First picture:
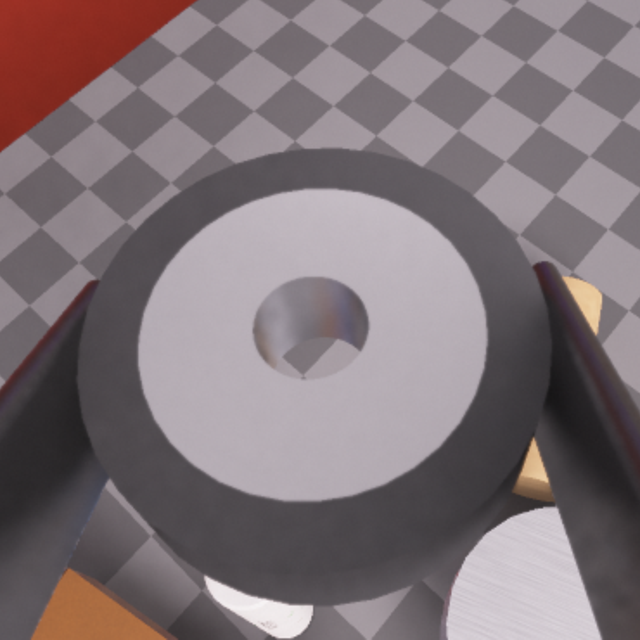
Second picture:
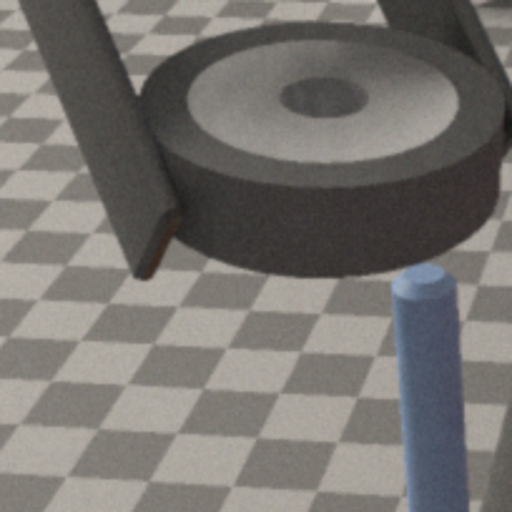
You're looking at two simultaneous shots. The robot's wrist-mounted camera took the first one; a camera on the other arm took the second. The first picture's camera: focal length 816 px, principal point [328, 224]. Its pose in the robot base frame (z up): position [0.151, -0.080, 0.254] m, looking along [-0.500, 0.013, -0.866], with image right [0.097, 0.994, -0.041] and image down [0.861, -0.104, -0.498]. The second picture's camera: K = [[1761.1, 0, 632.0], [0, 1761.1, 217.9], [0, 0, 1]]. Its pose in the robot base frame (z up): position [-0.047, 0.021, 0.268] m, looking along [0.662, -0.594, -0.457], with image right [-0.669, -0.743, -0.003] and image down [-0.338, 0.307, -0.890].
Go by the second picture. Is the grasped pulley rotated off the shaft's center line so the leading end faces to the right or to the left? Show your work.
Leading end at [324, 187]
10 mm back along its center line: [324, 115]
If it were straight, that would be at [317, 112]
The difference has a component of 6.7 px to the right
At about 8.43 px/mm, that's 6.7 / 8.43 = 0.8 mm
Its rear end leans asin(0.8 / 10) = 5° that way, so its leading end points to the left
Answer: left
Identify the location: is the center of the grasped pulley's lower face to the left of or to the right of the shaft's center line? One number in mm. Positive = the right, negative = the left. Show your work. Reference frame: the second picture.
Leading end at [324, 187], shaft at [423, 273]
Gap along the axis ≈ 21.4 mm
Pushed straight on, it lands at [338, 336]
Its miss has a component of 89.8 px to the left
Scale that way ≈ 7.61 px/mm
Offset = 89.8 / 7.61 = 11.8 mm
Answer: -11.8
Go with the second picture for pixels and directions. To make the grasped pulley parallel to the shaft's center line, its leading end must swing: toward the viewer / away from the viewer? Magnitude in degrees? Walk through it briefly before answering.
Leading end at [324, 187]
10 mm back along its center line: [324, 115]
If it were straight, that would be at [317, 112]
The difference has a component of 2.5 px toward the viewer
At about 3.31 px/mm, that's 2.5 / 3.31 = 0.8 mm
Its rear end leans asin(0.8 / 10) = 5° that way, so its leading end points away from the viewer
Answer: 5° toward
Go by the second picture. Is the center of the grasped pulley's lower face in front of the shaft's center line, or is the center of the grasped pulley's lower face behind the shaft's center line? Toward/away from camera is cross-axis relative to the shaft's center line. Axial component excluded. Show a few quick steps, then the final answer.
The second picture: leading end at [324, 187], shaft at [423, 273]
The first picture: leading end at [322, 383], shaft at [188, 505]
Let g be the gap along the axis, d the offset away from the second picture's camera, and s the offset to the right in the second picture
s ≈ -11.8 mm
In the second picture it looks 11.4 mm out along the axis: 0.88 g + 0.48 d + 0.01 s = 11.4
In the first picture it looks 17.6 mm across the axis (right is positive): -0.96 d - 0.28 s = 17.6
Solving: g = 21.2 mm, d = -14.9 mm
Answer: in front
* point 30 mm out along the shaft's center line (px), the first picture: [126, 439]
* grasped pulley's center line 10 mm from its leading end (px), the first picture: [313, 338]
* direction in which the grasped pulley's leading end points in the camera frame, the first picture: [0.08, 0.58, 0.81]
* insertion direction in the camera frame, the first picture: [0.04, 0.50, 0.87]
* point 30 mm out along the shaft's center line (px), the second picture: [410, 70]
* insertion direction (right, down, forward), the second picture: [0.00, 0.89, 0.46]
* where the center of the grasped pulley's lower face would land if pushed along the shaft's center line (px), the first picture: [330, 439]
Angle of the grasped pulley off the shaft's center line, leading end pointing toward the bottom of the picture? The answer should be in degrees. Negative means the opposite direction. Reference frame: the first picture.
6
